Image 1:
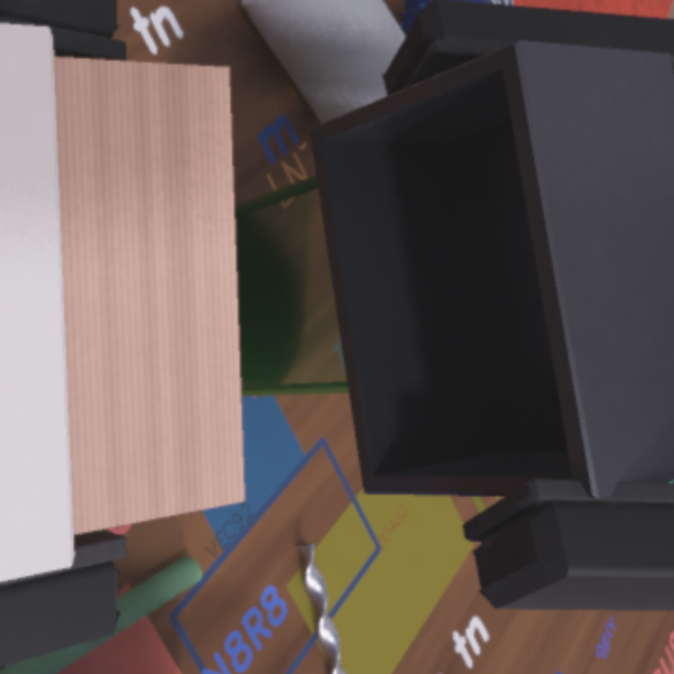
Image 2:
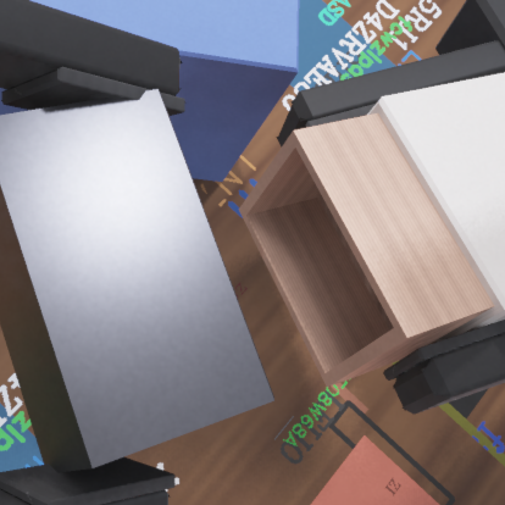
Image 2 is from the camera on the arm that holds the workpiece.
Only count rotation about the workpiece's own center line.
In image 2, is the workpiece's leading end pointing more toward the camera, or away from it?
Away

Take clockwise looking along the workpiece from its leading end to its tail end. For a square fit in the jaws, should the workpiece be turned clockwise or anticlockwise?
Anticlockwise

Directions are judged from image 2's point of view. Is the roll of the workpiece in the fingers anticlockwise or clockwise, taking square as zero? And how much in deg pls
17 degrees anticlockwise

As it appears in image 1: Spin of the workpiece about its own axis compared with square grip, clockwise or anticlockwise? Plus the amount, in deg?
17 degrees clockwise

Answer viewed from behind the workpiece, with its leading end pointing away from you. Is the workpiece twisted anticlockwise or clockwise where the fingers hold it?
Anticlockwise
